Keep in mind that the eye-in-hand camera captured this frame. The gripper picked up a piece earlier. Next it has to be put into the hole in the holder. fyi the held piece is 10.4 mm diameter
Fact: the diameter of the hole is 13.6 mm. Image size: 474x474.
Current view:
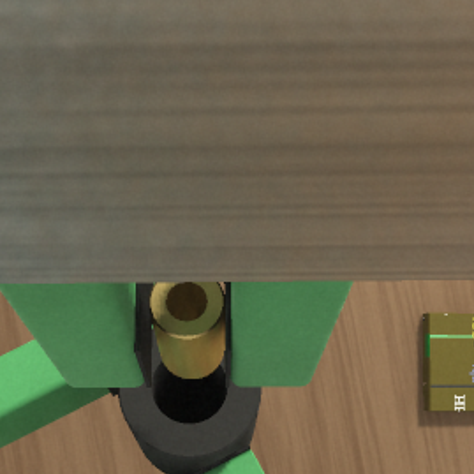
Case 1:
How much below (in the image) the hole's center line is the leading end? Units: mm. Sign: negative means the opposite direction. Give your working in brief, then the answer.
Leading end at [192, 347], hole at [189, 386]
Gap along the axis ≈ 16.1 mm
Pushed straight in, it lands at [194, 372]
Its miss has a component of 14.0 px up in the image
Scale that way ≈ 5.47 px/mm
Offset = 14.0 / 5.47 = 2.6 mm
=> -2.6

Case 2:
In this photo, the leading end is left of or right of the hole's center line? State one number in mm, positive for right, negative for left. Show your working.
Leading end at [192, 347], hole at [189, 386]
Gap along the axis ≈ 16.1 mm
Pushed straight in, it lands at [194, 372]
Its miss has a component of 5.1 px right
Scale that way ≈ 5.6 px/mm
Offset = 5.1 / 5.6 = 0.9 mm
=> +0.9
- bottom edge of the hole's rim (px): [189, 423]
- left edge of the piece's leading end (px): [159, 347]
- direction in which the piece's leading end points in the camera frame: [0.03, 0.32, 0.95]
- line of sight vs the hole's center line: 13°
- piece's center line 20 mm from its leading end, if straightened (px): [187, 308]
